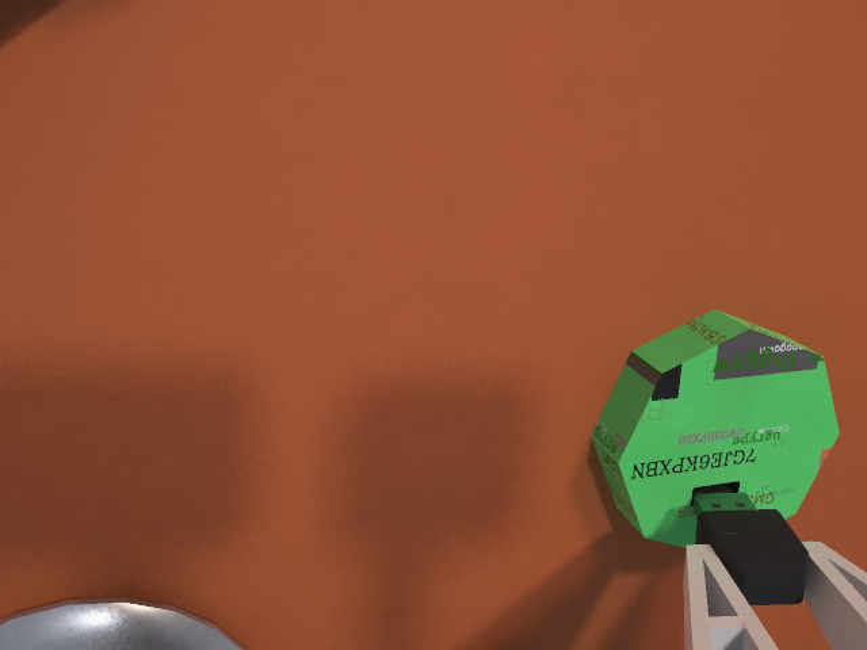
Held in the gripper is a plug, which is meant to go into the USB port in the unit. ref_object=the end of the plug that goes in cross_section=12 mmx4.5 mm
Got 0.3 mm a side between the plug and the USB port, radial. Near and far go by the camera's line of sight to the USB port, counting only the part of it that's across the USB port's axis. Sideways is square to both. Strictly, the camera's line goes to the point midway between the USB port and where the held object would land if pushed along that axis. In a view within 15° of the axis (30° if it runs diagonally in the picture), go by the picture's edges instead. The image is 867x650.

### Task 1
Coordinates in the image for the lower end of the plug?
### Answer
(719,501)
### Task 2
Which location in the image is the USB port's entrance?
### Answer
(715,493)
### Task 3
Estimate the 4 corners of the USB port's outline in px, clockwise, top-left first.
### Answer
(692,487), (740,480), (737,499), (690,506)
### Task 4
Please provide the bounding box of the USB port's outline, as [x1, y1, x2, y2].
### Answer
[690, 480, 740, 506]
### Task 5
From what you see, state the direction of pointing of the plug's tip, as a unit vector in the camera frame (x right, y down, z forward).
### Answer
[-0.01, -0.33, 0.94]
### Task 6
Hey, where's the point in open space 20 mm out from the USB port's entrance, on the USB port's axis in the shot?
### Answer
(768,541)
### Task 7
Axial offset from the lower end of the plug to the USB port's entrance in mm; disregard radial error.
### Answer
1.7 mm
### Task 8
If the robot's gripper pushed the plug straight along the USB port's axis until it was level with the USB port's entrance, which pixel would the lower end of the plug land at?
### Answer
(714,497)
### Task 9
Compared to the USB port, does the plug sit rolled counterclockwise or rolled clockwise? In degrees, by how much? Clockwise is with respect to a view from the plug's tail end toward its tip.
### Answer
counterclockwise, 2°
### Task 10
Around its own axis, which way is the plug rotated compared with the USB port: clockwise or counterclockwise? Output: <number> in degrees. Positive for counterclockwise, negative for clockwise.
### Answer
2
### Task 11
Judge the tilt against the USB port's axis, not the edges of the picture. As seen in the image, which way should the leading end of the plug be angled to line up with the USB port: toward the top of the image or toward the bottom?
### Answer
bottom
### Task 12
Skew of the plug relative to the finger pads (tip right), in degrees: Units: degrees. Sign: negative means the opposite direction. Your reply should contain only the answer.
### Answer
0
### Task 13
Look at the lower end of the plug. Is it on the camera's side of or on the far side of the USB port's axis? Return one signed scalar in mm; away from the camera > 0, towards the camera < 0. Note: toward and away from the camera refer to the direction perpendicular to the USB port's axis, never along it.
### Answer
0.6
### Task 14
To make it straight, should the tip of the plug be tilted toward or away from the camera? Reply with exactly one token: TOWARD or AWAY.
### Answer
TOWARD
